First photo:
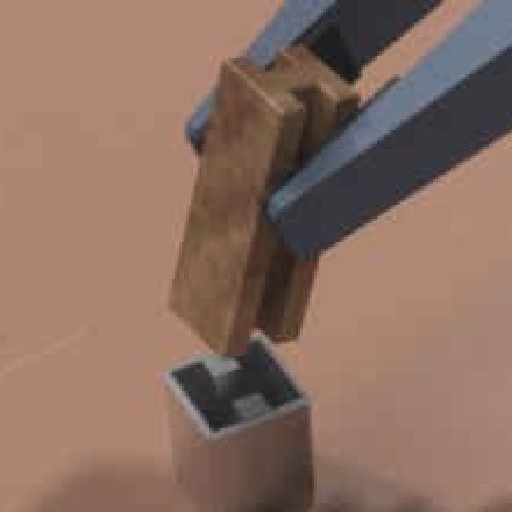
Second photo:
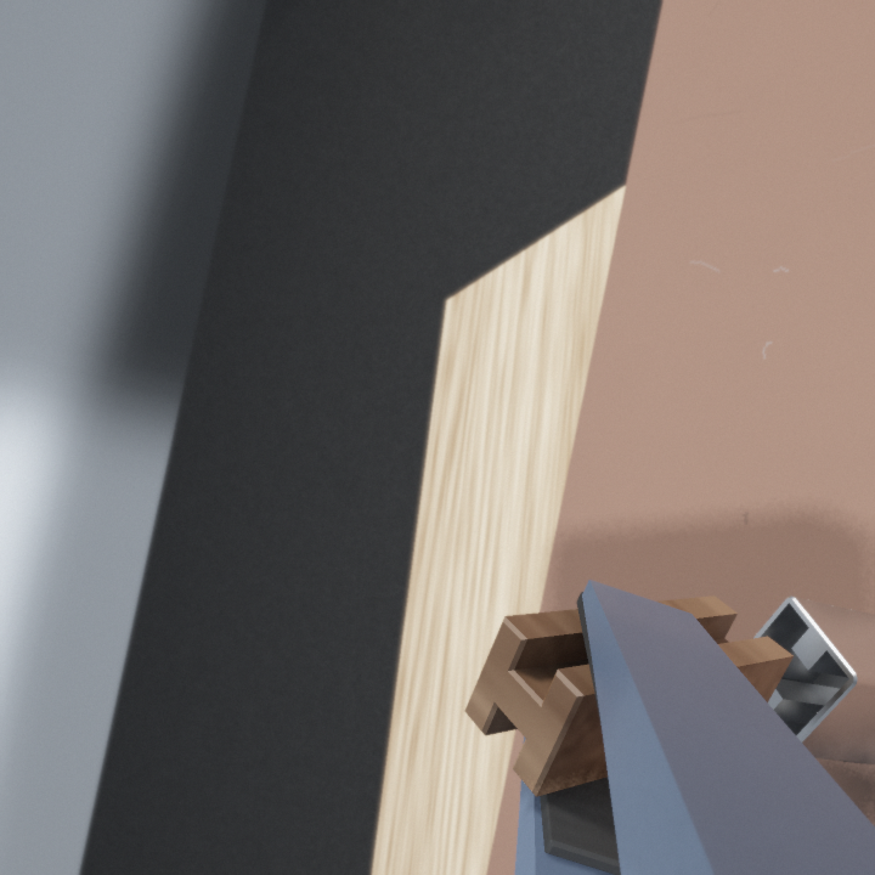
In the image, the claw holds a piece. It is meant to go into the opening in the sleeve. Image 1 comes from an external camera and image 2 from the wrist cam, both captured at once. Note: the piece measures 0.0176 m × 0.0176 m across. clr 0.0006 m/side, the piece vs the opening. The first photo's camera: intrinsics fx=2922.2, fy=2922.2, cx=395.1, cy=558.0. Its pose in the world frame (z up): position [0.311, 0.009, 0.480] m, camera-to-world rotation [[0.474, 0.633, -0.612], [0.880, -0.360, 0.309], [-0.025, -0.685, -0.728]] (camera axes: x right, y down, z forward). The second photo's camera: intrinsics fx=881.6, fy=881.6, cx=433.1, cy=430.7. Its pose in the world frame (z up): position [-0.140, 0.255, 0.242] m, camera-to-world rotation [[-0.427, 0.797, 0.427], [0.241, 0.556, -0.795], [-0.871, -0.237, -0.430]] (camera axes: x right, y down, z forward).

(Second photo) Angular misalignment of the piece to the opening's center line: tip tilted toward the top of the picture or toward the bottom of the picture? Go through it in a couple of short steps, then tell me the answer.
Tip at (732, 664)
50 mm back along its center line: (537, 700)
If it were straight, that would be at (500, 625)
The difference has a component of 66.2 px toward the bottom of the picture
At about 6.82 px/mm, that's 66.2 / 6.82 = 9.7 mm
Its tail end leans asin(9.7 / 50) = 11° that way, so its tip points toward the top of the picture
Answer: Up

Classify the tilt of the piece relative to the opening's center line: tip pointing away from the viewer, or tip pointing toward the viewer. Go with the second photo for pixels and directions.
Away

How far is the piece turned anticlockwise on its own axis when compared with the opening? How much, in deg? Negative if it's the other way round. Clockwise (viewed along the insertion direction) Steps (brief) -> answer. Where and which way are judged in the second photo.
Across its tip, its midline runs from (698, 636) to (769, 694)
Matched to the opening, that would run from (702, 630) to (765, 700)
So it's rolled about 10° anticlockwise
Answer: 10

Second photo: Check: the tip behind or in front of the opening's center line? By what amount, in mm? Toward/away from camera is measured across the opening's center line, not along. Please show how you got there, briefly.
The second photo: tip at (732, 664), opening at (787, 673)
The first photo: tip at (232, 325), opening at (236, 384)
Let g be the gap along the axis, d the offset away from the second photo's camera, and s the offset downward in the second photo
s ≈ 0.0 mm
In the second photo it looks 9.1 mm out along the axis: 0.65 g + 0.76 d = 9.1
In the first photo it looks 11.1 mm out along the axis: 0.73 g - 0.61 d - 0.3 s = 11.1
Solving: g = 14.7 mm, d = -0.6 mm
Answer: In front, 0.6 mm
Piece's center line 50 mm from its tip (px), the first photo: (287, 96)
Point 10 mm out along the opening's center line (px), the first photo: (232, 345)
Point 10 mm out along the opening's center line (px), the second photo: (749, 667)
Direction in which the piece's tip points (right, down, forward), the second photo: [0.78, 0.06, 0.63]
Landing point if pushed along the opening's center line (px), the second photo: (789, 674)
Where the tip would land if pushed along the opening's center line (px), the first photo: (237, 383)
